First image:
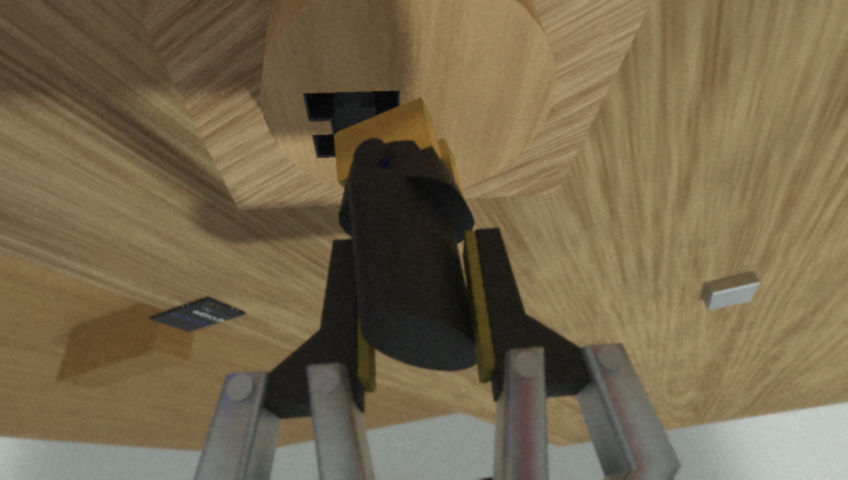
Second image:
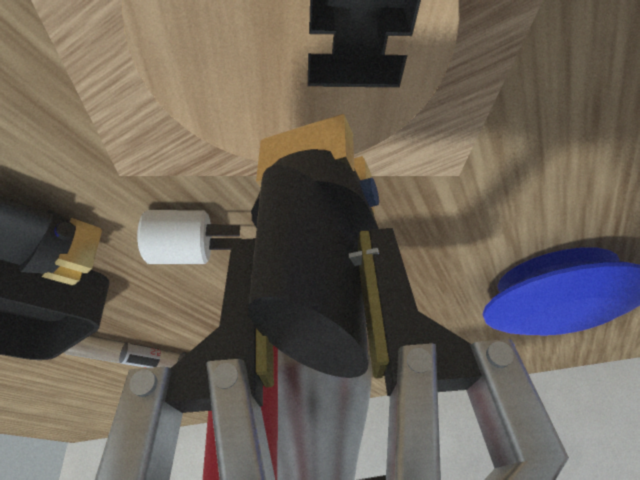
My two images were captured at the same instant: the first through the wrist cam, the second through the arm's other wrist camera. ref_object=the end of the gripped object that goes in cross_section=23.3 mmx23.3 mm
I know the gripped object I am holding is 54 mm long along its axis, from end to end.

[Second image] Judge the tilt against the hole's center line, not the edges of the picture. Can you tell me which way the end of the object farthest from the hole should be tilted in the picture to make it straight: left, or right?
Right
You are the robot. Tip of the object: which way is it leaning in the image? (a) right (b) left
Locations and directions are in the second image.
a
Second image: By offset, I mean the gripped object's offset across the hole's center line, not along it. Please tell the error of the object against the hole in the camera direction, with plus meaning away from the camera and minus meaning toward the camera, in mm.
+16 mm
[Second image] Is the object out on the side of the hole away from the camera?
Yes
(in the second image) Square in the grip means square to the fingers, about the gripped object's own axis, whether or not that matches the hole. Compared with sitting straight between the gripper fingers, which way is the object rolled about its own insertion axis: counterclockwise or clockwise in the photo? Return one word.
counterclockwise
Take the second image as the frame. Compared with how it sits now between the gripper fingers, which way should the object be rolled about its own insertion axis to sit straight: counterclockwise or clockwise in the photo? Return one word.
clockwise
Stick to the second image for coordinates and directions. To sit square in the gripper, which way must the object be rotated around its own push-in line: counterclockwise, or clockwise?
It must be rotated clockwise, by 20 degrees.
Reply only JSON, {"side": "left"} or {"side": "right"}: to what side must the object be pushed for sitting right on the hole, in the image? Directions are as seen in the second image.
{"side": "right"}
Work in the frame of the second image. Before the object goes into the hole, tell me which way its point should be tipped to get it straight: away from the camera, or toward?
Toward
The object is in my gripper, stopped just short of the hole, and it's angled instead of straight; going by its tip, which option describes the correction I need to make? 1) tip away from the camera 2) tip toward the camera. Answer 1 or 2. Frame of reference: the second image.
2
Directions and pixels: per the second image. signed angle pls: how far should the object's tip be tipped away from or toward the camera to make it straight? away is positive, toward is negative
-2°
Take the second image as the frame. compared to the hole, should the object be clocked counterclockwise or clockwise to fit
clockwise
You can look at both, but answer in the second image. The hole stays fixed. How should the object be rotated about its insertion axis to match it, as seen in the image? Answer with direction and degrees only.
clockwise 25 degrees
